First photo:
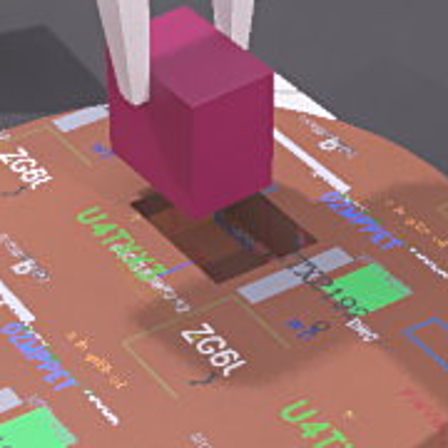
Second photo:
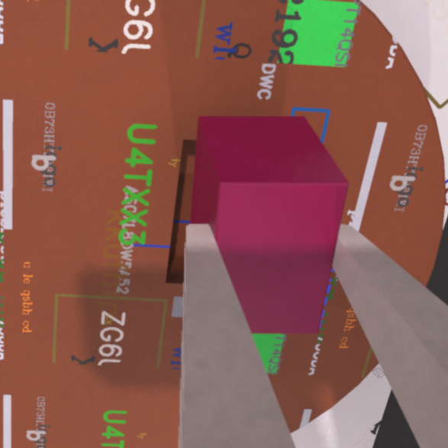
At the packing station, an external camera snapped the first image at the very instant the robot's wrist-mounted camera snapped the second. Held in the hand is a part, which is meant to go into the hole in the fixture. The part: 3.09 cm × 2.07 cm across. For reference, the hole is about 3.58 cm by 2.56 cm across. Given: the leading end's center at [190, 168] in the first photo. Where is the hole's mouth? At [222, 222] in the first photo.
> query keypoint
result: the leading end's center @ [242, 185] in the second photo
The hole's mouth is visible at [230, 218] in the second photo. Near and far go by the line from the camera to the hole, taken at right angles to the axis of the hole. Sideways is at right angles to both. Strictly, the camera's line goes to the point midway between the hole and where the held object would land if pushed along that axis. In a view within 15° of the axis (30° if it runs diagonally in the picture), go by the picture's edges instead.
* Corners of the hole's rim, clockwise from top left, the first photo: [128, 203], [226, 164], [319, 241], [217, 285]
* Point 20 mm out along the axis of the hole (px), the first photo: [219, 143]
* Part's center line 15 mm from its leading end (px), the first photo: [189, 111]
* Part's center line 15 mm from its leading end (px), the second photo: [256, 222]
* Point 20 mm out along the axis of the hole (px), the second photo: [247, 263]
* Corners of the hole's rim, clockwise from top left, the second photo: [183, 139], [302, 146], [273, 288], [165, 282]
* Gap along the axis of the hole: 7.7 mm
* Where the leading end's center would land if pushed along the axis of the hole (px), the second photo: [236, 171]
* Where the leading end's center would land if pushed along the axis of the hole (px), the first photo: [191, 198]
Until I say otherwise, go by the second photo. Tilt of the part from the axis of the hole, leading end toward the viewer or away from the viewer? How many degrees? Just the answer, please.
3 degrees toward
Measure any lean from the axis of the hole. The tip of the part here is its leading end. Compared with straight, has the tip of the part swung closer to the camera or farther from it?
closer
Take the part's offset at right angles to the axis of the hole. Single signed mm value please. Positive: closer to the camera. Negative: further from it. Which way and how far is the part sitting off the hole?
10.2
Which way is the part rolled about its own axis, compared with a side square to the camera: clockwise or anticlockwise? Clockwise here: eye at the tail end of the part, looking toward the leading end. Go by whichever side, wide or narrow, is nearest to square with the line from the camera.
Clockwise
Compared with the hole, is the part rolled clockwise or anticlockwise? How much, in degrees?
4 degrees anticlockwise
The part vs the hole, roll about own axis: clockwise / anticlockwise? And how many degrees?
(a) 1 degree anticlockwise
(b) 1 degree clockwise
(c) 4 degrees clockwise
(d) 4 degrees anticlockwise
d
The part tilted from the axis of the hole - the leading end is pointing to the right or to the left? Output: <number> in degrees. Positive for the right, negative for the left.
1
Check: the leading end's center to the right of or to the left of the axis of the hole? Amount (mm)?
4.9 mm right
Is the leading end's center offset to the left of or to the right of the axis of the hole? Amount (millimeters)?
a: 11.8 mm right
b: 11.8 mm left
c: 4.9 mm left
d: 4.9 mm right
d
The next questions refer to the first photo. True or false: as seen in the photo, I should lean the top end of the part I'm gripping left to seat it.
True
